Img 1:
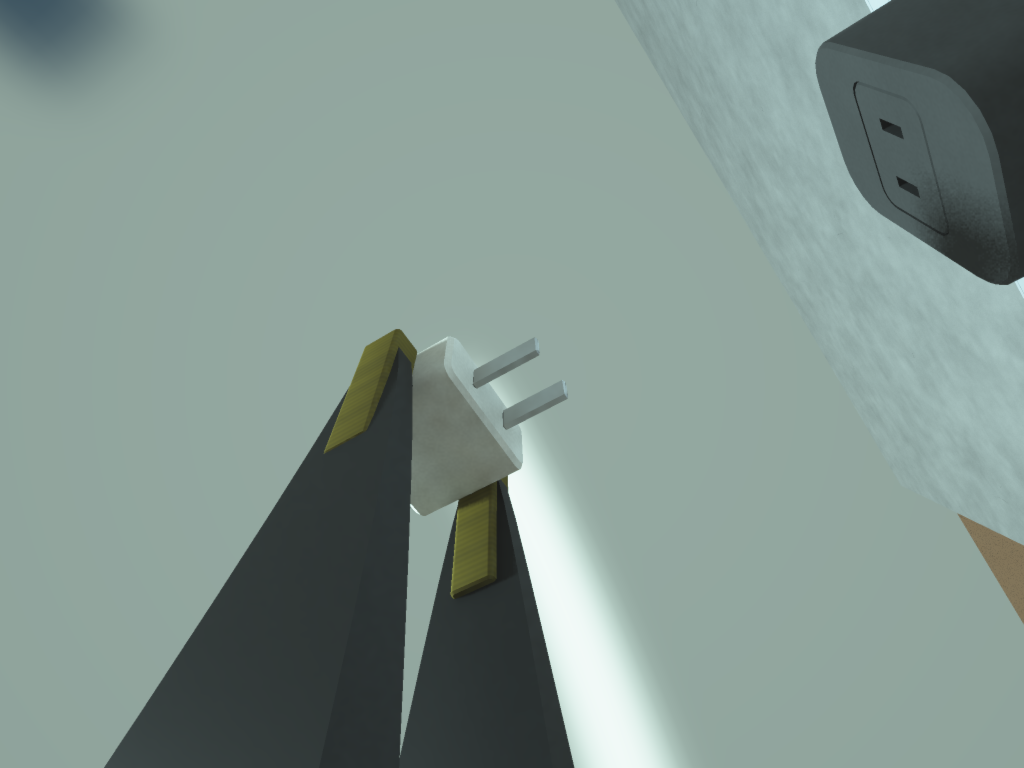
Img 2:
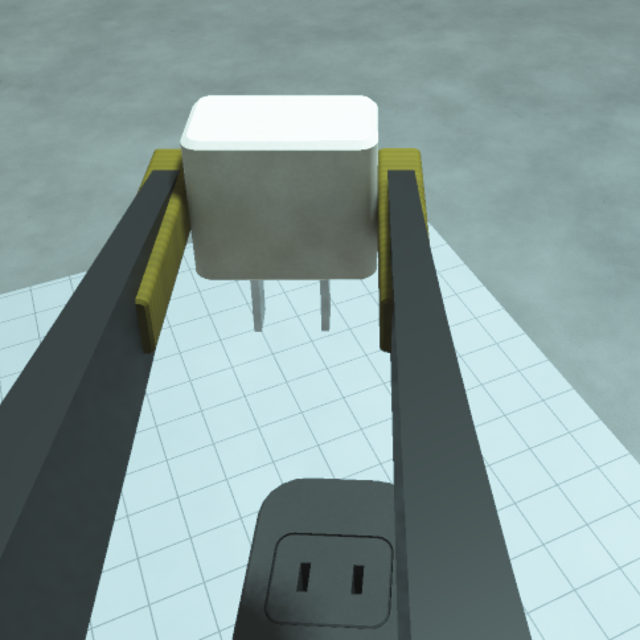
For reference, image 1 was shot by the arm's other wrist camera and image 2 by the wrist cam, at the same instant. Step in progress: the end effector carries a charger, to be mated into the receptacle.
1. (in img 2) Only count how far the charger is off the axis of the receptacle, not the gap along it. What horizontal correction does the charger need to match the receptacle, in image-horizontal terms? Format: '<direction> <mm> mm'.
right 4 mm

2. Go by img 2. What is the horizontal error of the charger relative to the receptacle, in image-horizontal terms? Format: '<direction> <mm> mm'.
left 4 mm

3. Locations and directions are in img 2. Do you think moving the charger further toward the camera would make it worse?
No

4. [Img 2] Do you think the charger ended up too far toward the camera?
No

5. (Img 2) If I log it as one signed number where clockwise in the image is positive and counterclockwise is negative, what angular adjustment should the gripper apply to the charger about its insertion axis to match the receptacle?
4°

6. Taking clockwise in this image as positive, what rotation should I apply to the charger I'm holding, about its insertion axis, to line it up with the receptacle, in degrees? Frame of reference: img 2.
+4°

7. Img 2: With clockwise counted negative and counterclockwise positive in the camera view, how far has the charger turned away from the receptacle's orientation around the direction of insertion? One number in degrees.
+4°
